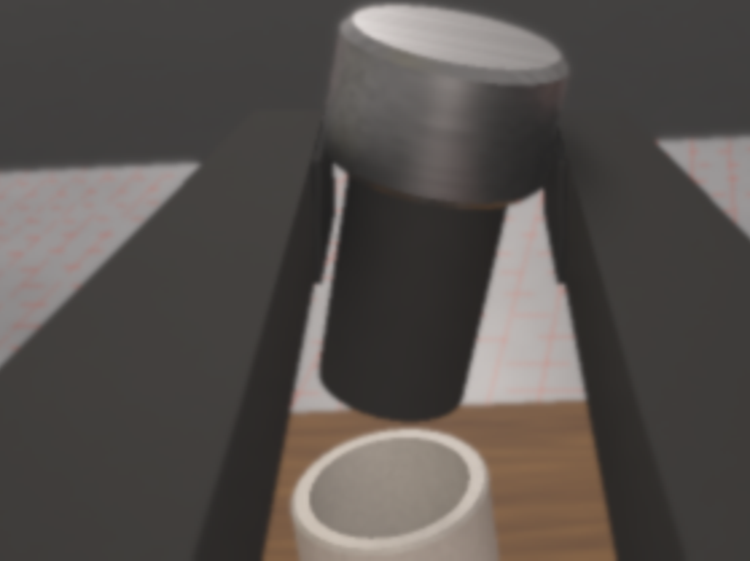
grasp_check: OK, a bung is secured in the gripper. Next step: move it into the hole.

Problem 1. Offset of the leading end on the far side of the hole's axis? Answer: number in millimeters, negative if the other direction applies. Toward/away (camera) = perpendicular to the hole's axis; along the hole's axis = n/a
1.9
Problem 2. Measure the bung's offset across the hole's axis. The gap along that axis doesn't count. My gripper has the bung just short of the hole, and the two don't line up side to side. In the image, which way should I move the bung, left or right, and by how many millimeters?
Left, 1.6 mm
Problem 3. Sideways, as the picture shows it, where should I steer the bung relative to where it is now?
Further left
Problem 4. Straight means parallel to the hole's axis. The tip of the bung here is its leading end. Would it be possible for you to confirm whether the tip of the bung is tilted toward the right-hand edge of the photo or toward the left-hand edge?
It is tilted toward the left-hand edge.
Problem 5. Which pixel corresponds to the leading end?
(391, 380)
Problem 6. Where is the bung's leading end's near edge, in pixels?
(397, 421)
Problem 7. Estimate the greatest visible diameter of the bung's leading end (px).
148 px
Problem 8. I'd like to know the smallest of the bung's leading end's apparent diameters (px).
75 px
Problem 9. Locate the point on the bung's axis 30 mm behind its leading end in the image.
(448, 79)
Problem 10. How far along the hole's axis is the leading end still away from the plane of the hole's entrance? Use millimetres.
9.5 mm
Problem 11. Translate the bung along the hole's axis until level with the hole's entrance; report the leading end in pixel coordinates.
(404, 470)
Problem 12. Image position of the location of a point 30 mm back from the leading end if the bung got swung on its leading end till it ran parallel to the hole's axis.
(348, 79)
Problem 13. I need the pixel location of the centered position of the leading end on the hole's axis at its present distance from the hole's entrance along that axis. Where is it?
(376, 393)
